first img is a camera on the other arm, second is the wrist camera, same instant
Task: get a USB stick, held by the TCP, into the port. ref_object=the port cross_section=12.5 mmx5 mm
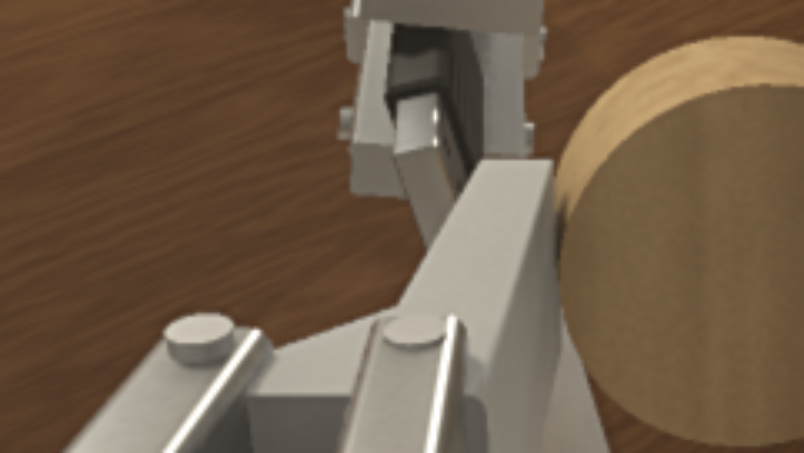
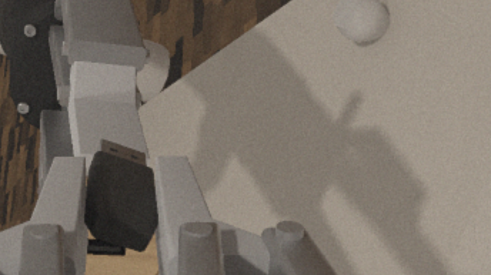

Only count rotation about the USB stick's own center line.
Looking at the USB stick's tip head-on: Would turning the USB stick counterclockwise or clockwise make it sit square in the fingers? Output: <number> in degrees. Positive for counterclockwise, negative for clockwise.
-20

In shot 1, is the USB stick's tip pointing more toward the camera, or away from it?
toward

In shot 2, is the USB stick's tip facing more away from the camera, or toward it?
away
